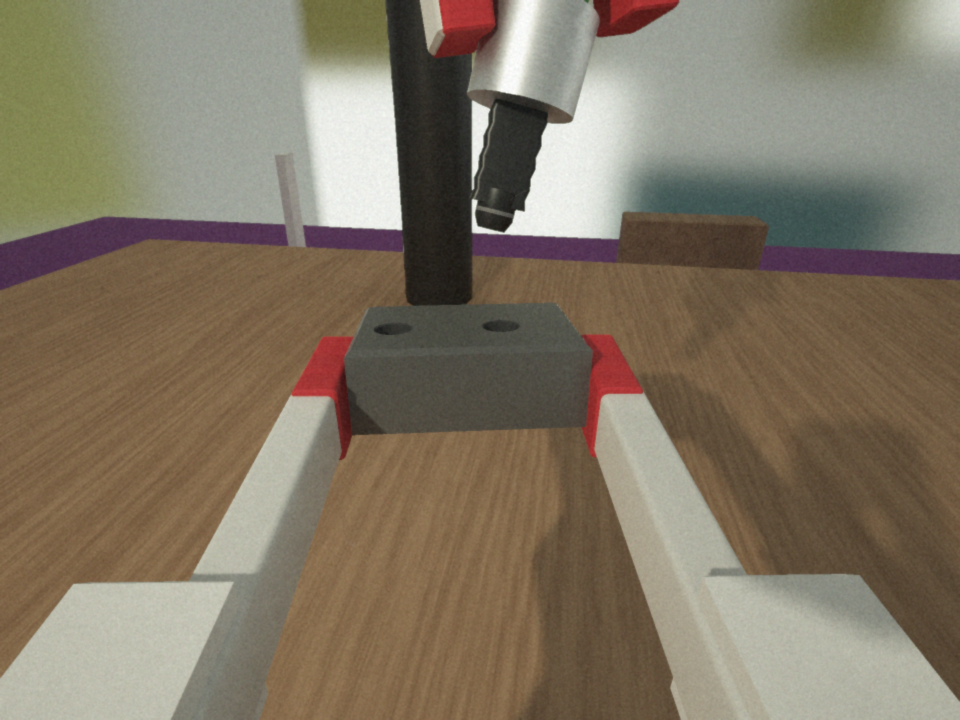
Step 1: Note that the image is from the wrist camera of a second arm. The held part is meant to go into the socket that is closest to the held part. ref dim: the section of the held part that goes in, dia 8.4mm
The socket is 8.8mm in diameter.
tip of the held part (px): (490, 229)
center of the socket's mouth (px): (500, 325)
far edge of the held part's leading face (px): (490, 229)
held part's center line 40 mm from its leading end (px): (540, 24)
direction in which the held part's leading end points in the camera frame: [-0.23, 0.94, 0.26]
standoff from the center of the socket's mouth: 24 mm
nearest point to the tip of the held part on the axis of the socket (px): (501, 224)
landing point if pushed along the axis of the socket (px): (490, 336)

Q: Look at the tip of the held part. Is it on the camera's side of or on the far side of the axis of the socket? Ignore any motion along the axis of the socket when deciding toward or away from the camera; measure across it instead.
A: camera's side

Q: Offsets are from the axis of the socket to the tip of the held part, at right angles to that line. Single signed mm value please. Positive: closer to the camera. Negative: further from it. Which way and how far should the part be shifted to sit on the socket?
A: -8

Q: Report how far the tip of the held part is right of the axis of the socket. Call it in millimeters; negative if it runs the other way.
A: -2

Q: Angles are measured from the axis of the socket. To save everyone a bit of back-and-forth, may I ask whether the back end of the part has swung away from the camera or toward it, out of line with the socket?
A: Away

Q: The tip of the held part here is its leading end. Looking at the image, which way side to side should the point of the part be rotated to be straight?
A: Right

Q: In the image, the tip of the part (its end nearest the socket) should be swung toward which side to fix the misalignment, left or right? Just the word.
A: right
